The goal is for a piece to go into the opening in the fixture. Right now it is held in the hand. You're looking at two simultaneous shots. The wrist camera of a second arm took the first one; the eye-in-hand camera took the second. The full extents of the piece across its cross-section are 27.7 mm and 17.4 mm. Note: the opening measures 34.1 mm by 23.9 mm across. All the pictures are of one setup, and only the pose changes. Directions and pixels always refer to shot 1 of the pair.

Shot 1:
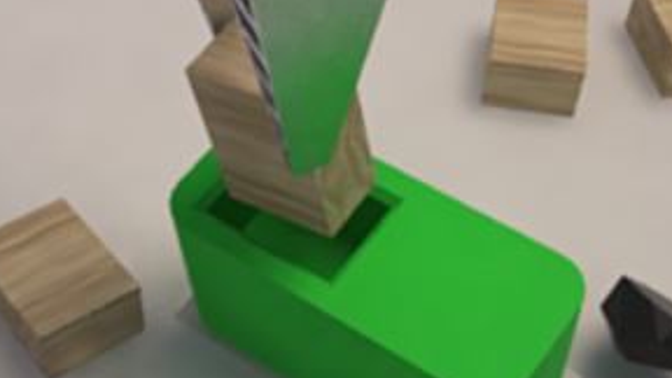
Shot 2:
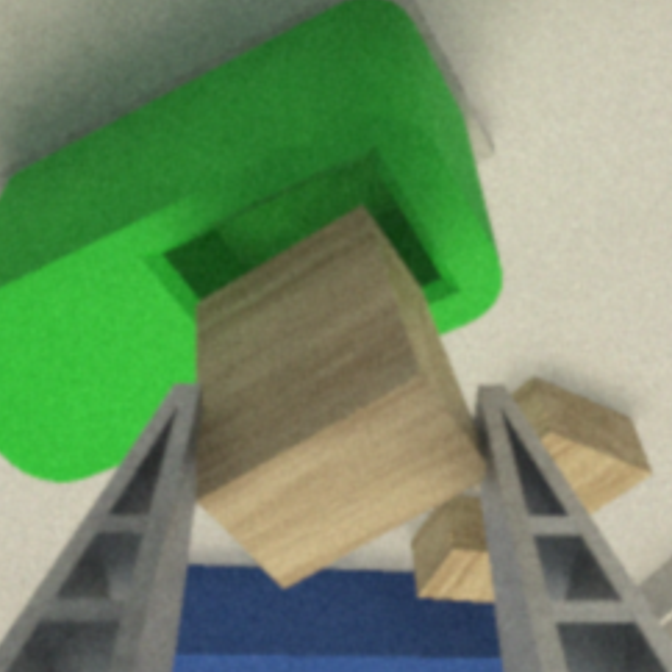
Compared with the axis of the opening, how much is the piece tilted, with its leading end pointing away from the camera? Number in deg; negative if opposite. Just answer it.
-6
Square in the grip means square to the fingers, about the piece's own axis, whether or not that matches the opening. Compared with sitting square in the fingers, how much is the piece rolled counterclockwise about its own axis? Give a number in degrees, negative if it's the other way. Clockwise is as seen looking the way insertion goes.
31
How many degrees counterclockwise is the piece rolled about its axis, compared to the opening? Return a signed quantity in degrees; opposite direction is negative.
2
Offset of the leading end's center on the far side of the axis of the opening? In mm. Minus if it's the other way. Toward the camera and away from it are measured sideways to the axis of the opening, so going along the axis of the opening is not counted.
1.8
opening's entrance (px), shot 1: (297, 203)

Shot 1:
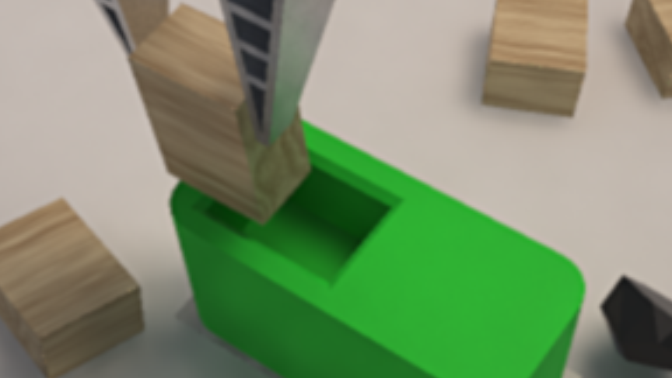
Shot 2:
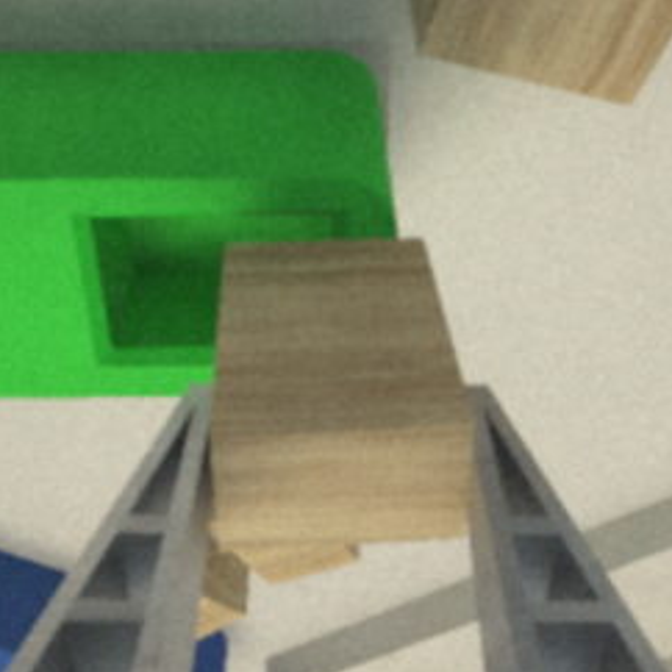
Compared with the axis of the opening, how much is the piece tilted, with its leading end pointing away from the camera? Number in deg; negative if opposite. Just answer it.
0
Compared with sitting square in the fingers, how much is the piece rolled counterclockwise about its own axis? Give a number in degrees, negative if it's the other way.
0
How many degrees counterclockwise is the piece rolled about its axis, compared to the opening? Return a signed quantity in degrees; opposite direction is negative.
0
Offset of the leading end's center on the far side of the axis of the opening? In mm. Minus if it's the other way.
10.4
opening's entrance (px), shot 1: (297, 203)

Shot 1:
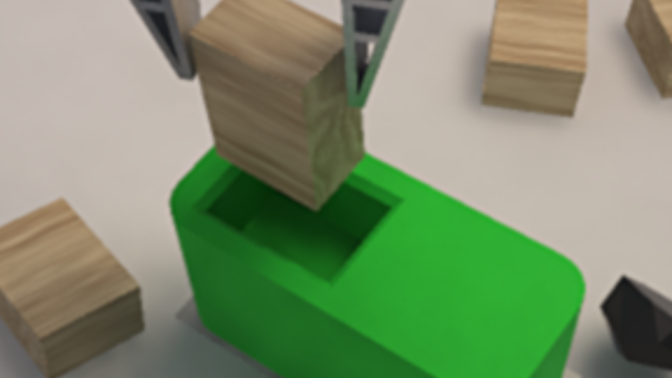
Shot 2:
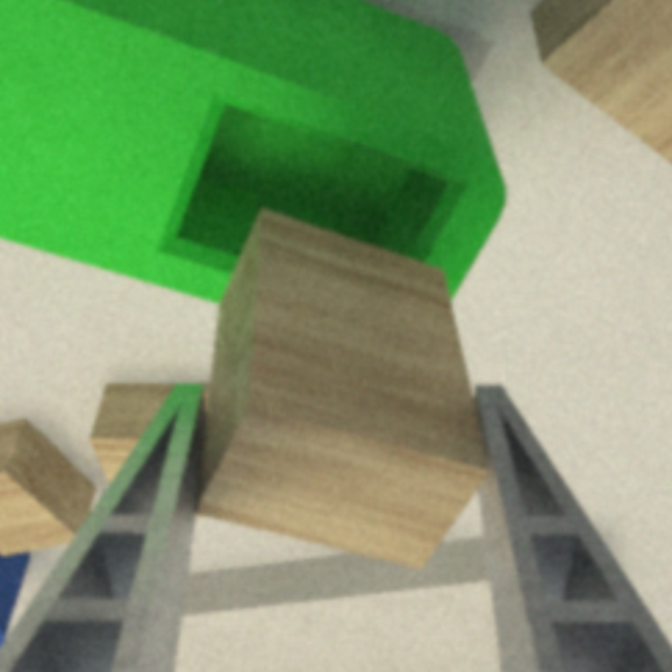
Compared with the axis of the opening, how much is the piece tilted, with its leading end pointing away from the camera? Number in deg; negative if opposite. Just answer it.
0
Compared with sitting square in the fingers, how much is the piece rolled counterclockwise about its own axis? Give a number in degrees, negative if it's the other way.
-23
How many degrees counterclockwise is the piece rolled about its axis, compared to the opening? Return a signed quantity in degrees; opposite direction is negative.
-1
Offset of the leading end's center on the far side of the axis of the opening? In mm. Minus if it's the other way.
7.9
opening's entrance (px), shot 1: (297, 203)

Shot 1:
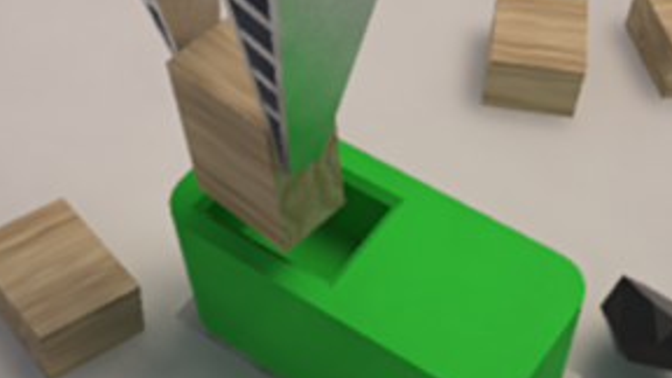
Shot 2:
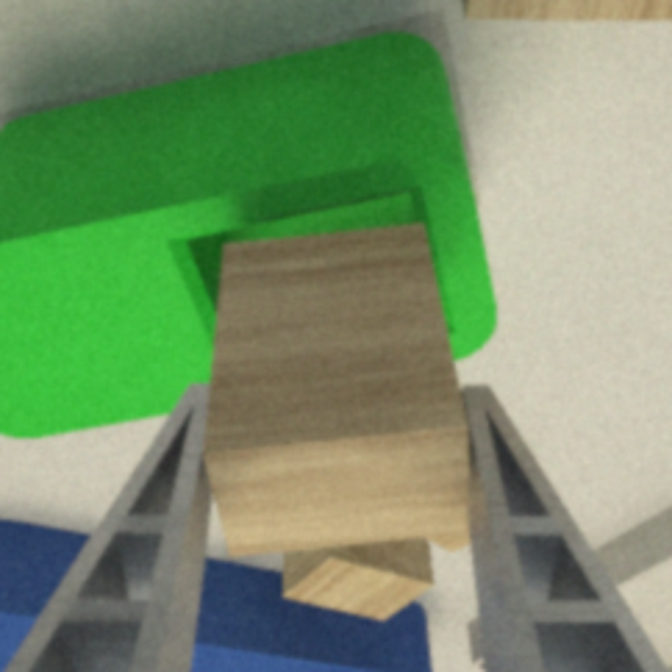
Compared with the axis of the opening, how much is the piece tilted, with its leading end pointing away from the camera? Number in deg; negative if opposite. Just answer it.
-2
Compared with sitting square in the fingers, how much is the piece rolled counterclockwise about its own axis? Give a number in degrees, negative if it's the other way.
6
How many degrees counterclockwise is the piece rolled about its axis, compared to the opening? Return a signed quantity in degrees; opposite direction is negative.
-8
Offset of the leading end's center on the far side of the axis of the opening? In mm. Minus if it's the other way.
-1.0
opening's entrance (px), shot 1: (297, 203)
